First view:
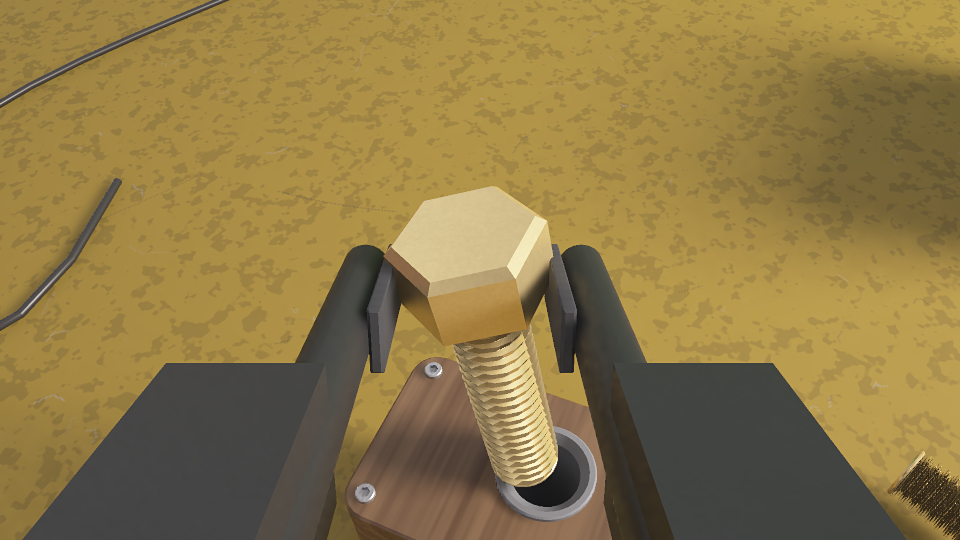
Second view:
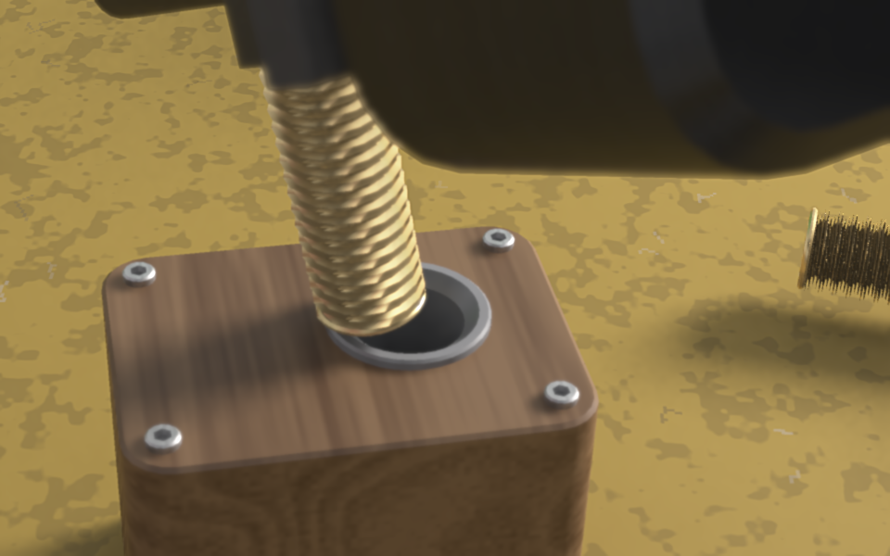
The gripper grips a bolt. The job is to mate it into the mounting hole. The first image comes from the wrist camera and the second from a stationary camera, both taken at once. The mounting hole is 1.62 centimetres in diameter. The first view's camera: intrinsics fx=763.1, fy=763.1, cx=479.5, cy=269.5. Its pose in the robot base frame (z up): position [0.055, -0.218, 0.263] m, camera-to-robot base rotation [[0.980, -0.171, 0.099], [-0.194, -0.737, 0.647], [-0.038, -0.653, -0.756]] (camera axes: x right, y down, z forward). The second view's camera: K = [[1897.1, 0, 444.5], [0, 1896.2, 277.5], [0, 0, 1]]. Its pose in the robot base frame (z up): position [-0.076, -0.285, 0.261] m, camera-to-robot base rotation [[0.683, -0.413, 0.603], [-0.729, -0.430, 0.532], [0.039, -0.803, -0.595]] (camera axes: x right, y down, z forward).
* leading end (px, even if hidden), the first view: [525, 458]
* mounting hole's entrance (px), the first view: [545, 469]
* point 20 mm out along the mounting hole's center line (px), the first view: [548, 426]
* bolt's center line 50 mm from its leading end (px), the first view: [484, 312]
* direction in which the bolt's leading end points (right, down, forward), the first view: [0.19, 0.72, 0.67]
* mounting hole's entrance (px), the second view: [407, 309]
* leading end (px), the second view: [371, 303]
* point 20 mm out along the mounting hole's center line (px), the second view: [412, 191]
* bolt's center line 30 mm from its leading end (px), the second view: [333, 123]
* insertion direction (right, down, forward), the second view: [-0.04, 0.80, 0.59]
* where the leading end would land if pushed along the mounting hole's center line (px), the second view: [371, 311]
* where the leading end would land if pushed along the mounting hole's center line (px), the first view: [525, 461]
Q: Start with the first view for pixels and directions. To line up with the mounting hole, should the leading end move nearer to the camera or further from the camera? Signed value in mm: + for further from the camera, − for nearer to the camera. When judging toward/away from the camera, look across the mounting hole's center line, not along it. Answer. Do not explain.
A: -1.8
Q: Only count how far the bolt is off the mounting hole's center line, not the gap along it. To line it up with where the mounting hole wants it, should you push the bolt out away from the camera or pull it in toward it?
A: Pull in
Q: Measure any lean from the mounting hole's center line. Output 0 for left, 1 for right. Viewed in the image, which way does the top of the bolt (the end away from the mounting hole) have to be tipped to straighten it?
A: 1
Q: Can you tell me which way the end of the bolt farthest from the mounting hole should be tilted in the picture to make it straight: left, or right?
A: Right
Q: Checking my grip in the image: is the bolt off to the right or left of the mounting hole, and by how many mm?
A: Left, 4.8 mm
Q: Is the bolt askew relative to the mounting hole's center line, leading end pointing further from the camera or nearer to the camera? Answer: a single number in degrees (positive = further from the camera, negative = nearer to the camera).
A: -5
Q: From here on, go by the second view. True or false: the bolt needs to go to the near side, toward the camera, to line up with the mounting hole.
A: False
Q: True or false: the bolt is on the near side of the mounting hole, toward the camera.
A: True
